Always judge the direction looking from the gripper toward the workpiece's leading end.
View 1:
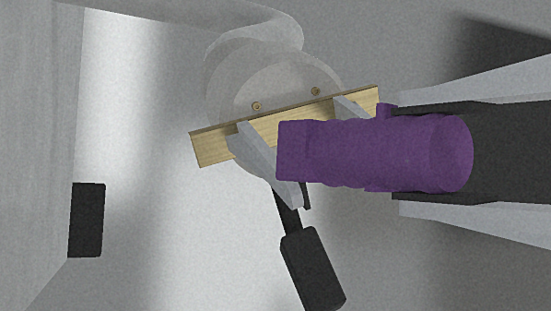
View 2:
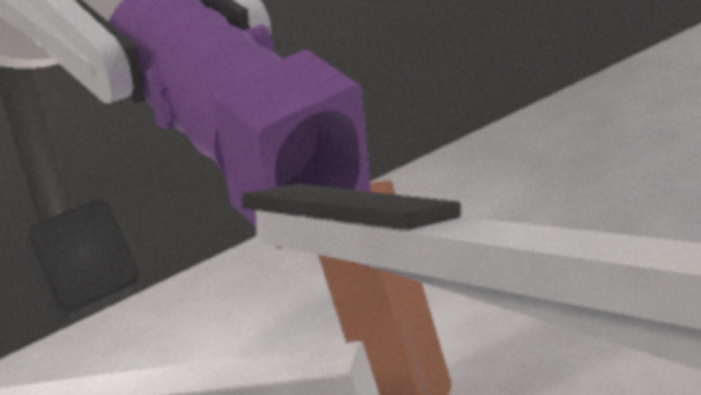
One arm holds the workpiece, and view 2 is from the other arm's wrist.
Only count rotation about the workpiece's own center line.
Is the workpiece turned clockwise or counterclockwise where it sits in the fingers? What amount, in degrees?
4° clockwise
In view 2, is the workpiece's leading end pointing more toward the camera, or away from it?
toward
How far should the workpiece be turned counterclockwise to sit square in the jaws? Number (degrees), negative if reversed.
4
